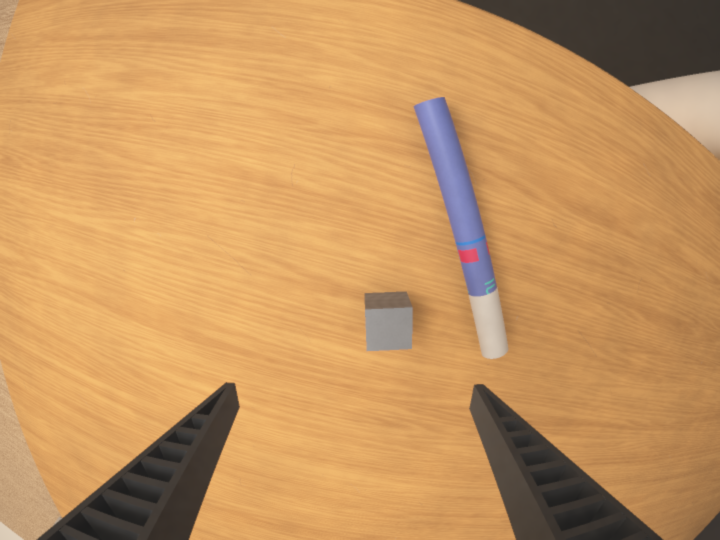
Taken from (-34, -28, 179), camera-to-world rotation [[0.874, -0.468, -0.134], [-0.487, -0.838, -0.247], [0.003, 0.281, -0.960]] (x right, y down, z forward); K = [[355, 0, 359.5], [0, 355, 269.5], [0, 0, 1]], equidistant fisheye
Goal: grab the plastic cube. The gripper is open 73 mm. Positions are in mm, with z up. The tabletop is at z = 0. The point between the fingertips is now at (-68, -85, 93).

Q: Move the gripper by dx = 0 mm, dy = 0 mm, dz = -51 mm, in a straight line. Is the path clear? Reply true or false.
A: true

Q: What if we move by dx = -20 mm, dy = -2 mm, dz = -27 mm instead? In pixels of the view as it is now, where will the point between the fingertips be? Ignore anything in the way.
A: (311, 380)

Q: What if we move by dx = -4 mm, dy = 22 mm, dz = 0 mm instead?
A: (302, 351)

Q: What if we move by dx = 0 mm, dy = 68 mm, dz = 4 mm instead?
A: (219, 203)
